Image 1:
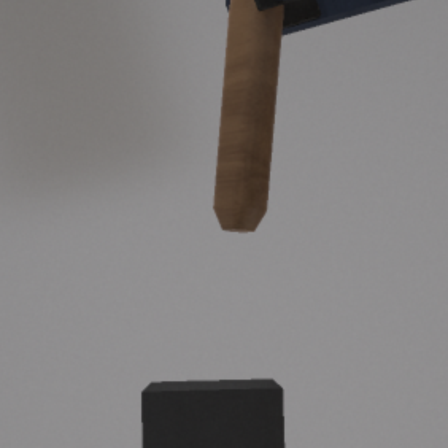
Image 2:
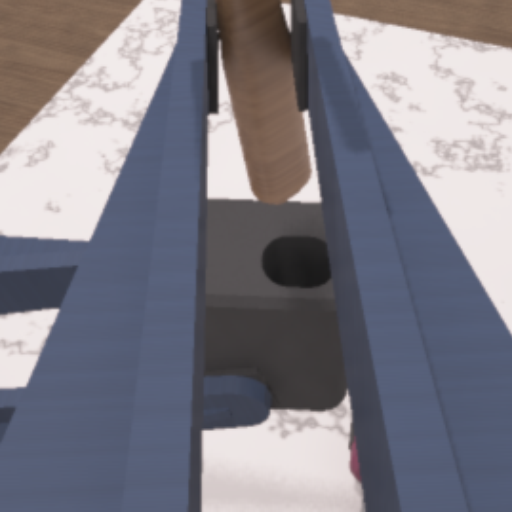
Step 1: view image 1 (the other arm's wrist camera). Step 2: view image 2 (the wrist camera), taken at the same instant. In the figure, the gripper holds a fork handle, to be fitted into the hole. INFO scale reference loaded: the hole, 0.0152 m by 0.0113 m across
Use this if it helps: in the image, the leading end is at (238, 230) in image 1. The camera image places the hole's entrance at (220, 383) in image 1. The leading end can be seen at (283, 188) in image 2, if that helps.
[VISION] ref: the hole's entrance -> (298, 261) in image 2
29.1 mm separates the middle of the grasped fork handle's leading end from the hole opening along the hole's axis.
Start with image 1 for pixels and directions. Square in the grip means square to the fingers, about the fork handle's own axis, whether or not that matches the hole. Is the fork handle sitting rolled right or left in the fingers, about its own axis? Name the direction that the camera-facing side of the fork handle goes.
right
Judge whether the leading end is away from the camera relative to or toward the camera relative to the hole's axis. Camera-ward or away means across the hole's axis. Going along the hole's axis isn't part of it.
toward
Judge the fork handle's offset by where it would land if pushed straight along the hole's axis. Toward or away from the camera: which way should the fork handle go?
Away from the camera
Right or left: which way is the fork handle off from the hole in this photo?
It's off to the right.
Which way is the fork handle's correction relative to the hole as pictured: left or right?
Left
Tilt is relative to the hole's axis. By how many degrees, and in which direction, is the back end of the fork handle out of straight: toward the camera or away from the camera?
6.1°, toward the camera
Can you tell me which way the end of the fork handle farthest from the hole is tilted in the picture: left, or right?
Right
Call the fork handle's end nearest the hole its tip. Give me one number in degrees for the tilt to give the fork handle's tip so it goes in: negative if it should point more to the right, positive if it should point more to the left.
-6.2°
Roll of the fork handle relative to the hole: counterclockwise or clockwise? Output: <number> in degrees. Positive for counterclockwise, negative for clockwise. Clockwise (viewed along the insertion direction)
+34.1
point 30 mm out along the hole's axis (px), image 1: (216, 229)
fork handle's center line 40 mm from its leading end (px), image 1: (255, 18)
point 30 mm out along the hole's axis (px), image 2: (303, 168)
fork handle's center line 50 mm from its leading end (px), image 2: (250, 15)
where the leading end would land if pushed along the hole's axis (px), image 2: (280, 278)
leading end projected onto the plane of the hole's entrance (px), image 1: (242, 382)
